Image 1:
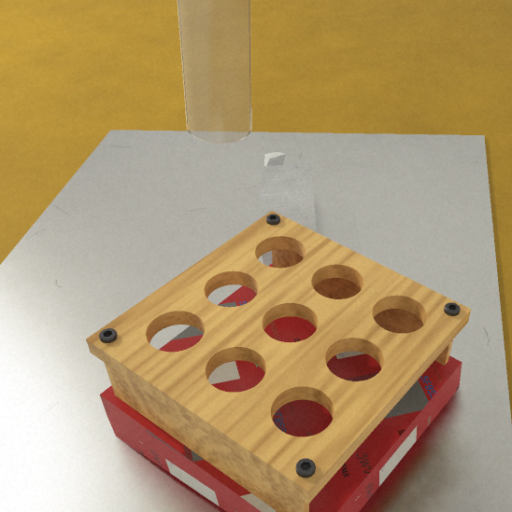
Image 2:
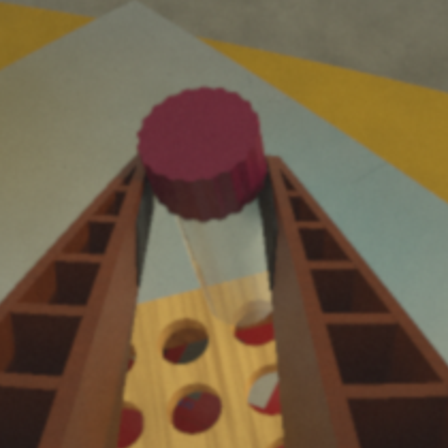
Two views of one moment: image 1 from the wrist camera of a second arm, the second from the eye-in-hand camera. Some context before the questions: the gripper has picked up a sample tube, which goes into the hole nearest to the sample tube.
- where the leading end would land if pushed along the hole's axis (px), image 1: [234, 286]
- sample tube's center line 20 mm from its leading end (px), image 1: [216, 65]
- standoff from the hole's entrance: 66 mm
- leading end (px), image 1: [219, 130]
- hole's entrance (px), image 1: [231, 288]
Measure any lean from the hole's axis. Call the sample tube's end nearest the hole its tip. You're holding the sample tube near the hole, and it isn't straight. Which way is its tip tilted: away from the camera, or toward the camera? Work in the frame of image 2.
away
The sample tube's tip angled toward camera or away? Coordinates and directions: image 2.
away
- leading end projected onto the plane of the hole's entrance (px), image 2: [273, 393]
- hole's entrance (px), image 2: [273, 389]
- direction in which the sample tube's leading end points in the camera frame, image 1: [-0.09, 0.75, 0.65]
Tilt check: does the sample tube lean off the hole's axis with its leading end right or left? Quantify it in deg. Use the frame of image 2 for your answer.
1 deg left
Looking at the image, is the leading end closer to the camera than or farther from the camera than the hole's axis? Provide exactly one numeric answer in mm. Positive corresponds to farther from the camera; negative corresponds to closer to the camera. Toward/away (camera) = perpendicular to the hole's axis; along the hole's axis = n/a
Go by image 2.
-2
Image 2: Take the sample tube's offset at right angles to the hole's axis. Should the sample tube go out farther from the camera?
Yes
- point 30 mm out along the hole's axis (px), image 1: [224, 225]
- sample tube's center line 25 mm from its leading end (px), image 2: [229, 248]
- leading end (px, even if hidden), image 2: [242, 295]
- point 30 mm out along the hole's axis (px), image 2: [260, 350]
